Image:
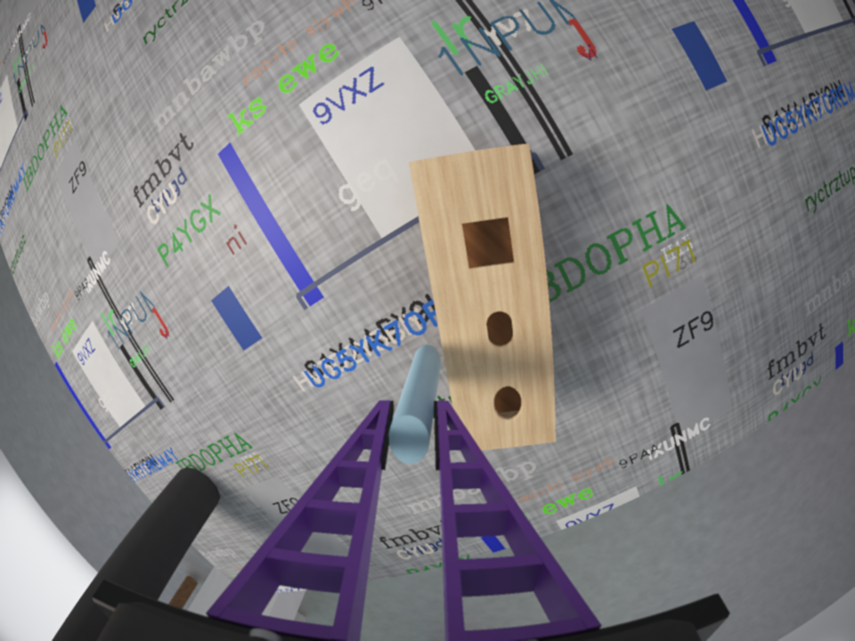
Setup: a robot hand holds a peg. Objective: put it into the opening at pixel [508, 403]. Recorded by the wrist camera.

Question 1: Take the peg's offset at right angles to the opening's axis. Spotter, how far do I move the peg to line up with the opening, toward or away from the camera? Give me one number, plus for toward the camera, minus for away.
-19 mm
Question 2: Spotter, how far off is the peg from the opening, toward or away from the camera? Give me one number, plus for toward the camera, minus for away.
+19 mm
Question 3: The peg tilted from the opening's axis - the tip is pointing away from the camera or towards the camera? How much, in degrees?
4° away
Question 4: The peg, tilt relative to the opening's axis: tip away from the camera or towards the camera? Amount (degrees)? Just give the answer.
4° away
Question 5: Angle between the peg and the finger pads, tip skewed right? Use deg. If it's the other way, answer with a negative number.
5
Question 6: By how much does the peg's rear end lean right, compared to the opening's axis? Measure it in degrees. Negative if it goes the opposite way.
2
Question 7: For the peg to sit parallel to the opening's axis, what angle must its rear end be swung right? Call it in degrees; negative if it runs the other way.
-2
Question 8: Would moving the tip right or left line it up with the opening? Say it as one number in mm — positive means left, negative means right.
-36
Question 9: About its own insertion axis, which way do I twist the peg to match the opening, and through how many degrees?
Counterclockwise, through 10 degrees.
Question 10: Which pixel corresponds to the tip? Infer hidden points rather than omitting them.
(427, 363)
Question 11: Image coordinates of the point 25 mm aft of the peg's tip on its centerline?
(421, 388)
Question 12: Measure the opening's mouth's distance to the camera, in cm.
17.5 cm
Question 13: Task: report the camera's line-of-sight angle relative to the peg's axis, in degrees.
22
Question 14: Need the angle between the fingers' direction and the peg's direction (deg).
5
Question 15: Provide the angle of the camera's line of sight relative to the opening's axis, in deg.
32
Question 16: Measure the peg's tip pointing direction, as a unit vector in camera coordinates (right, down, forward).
[0.09, -0.27, 0.96]
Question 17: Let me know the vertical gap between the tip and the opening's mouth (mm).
1
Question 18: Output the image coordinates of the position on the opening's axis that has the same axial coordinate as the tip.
(508, 404)
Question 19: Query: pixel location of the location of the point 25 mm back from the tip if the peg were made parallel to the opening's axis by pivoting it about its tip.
(419, 392)
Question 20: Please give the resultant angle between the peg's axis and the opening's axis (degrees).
4
